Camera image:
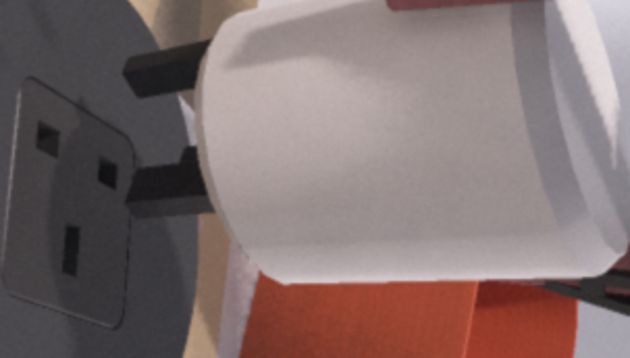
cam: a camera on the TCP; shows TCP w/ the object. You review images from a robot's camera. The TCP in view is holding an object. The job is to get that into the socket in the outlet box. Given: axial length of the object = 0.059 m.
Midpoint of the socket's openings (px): [74, 208]
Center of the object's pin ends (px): [145, 161]
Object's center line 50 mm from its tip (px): [504, 115]
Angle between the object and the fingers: 9°
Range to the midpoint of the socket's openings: 17.8 cm
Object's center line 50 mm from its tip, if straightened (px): [514, 145]
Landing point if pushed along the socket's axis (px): [80, 164]

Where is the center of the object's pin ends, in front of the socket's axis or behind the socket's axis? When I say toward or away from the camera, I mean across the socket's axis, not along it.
Behind

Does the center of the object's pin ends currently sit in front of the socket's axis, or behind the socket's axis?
Behind

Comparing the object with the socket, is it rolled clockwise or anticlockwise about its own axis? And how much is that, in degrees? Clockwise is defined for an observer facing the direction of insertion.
Clockwise, 29°

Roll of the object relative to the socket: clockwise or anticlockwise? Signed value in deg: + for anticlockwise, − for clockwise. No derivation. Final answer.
-29

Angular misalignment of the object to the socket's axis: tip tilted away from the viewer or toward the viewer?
Away

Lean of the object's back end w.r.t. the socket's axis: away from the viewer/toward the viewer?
Toward

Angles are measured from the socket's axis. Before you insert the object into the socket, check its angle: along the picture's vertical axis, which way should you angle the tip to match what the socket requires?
Up

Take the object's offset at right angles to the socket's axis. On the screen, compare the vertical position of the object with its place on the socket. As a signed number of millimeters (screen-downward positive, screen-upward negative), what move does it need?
+7.7 mm
